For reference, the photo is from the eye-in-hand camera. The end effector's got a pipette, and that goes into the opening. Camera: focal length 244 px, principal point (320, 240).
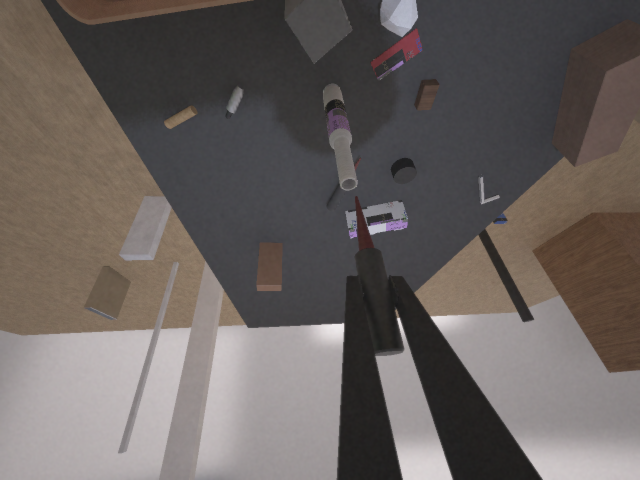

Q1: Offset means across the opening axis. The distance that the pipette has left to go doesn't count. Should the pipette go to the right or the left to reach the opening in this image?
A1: The left
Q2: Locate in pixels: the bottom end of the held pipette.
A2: (356, 196)
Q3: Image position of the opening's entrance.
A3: (348, 184)
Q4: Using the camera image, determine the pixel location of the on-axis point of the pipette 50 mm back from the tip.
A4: (368, 256)
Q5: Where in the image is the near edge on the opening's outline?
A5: (347, 179)
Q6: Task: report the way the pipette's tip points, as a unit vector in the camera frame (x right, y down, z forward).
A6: [-0.07, -0.83, 0.55]
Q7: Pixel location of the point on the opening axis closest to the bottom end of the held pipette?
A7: (351, 199)
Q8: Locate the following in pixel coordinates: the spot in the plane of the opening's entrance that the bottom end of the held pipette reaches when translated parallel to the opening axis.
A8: (353, 181)
